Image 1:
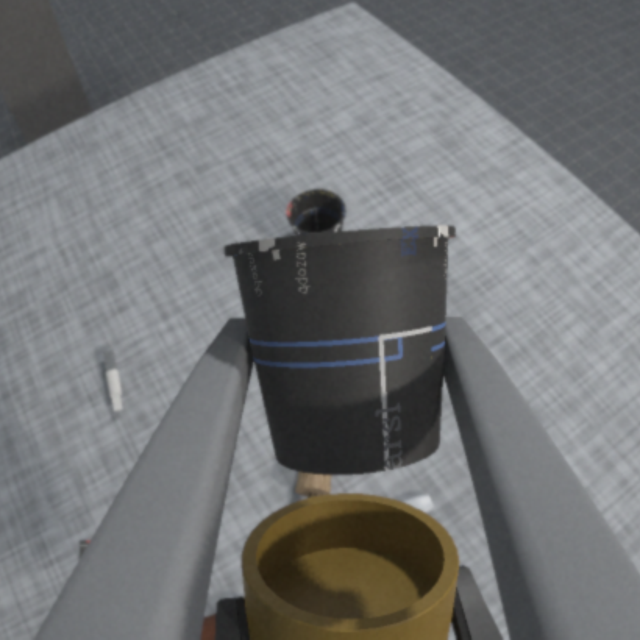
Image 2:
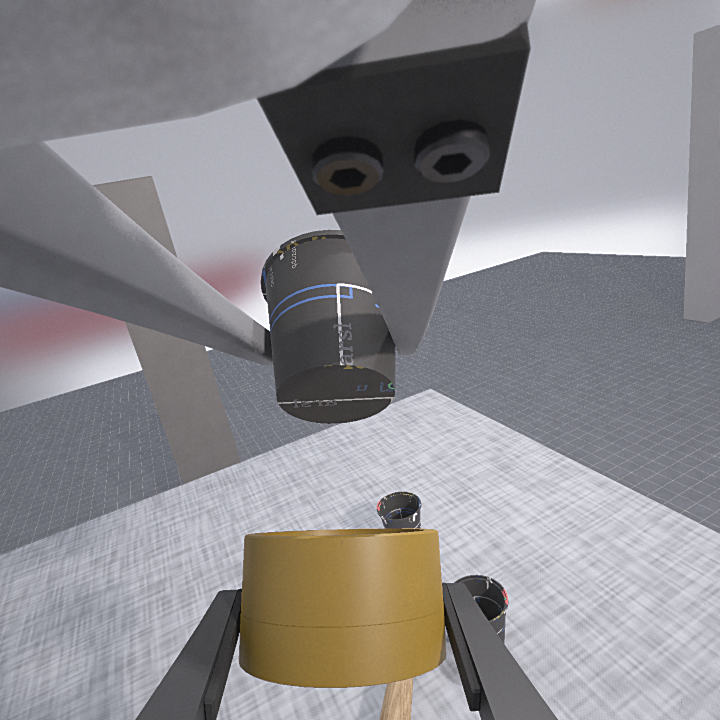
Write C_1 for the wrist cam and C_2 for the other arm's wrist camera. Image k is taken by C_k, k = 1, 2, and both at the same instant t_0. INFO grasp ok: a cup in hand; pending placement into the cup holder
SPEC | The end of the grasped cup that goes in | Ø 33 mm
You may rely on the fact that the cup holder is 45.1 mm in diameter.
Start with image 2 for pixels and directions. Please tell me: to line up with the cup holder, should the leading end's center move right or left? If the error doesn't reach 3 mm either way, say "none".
none
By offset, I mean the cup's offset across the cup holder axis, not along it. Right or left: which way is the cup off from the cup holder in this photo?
It's off to the left.
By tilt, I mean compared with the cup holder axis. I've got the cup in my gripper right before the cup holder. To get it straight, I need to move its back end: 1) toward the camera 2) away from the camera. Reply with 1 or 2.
1
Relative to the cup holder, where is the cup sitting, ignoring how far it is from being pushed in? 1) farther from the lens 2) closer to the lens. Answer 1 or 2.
2
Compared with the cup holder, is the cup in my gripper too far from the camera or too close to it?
It's too close to the camera.
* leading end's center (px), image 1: (357, 449)
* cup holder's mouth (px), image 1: (350, 553)
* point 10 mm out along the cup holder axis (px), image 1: (351, 521)
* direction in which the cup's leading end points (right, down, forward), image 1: [0.09, 1.00, 0.00]
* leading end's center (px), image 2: (336, 397)
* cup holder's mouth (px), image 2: (342, 531)
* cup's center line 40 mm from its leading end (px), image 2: (331, 289)
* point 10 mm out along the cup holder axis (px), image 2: (341, 494)
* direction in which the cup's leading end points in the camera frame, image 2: [0.07, 0.83, -0.55]
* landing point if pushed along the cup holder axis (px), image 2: (337, 533)
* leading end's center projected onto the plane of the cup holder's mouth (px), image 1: (354, 578)
